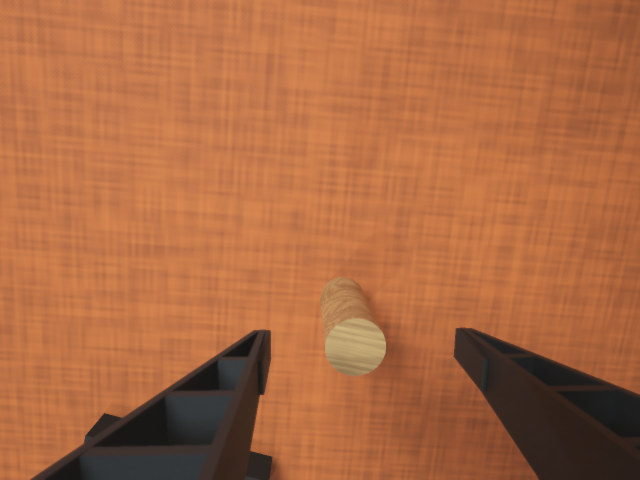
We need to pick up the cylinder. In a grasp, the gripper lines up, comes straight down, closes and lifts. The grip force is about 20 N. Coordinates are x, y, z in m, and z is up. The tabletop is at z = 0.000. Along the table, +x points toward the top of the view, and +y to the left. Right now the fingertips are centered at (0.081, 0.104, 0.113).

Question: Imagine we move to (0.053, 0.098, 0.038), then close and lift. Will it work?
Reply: Yes
